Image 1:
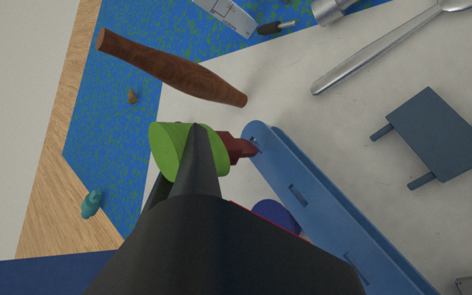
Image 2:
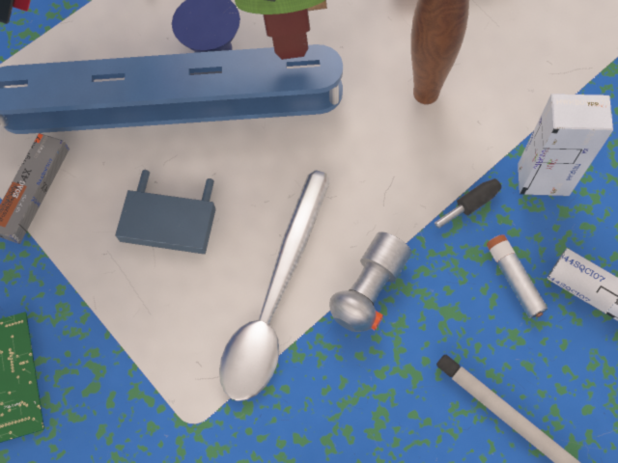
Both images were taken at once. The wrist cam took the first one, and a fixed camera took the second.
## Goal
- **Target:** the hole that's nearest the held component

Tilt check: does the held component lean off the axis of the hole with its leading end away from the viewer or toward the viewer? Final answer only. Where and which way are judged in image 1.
toward
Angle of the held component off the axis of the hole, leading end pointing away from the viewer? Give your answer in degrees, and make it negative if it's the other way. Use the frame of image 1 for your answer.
-4
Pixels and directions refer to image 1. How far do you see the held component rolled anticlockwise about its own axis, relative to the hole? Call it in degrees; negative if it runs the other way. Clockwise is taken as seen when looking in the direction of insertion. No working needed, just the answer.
+2
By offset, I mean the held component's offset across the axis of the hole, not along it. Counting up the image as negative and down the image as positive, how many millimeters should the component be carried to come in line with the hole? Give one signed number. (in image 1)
-2.3 mm
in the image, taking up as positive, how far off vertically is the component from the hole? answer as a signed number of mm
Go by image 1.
-2.3 mm
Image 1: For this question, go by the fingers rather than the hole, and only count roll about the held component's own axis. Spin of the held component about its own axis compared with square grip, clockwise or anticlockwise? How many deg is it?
9° anticlockwise
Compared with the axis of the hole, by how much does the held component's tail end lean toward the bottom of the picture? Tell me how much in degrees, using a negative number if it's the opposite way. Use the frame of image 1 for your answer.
+12
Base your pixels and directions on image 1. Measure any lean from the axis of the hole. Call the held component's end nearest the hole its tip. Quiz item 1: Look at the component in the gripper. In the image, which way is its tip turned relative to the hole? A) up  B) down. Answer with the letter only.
A
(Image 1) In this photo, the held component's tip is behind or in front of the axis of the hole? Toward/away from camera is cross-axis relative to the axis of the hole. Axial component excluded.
in front
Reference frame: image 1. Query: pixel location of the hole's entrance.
x=256, y=145
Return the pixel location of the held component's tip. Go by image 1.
x=253, y=147
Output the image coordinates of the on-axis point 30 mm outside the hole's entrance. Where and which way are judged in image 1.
x=229, y=137
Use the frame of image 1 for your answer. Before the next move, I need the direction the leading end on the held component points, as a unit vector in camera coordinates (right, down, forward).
[0.77, -0.04, 0.63]
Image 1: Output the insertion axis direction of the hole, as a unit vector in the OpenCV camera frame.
[0.69, 0.16, 0.70]
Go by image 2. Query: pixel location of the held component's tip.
x=292, y=56
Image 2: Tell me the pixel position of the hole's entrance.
x=303, y=64
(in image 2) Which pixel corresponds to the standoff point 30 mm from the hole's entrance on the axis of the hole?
x=300, y=30
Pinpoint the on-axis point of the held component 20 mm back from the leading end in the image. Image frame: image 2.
x=288, y=27
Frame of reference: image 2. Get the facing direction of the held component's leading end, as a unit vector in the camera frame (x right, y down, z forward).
[0.10, 0.56, 0.82]
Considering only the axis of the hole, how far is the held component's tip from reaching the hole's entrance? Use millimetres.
8.0 mm
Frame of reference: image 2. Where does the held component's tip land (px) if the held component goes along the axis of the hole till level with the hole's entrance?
x=293, y=65
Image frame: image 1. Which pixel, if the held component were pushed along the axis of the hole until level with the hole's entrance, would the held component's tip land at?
x=260, y=149
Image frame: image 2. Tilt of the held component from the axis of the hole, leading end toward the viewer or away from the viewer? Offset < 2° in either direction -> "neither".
toward
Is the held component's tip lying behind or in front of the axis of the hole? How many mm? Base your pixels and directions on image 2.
0.1 mm in front
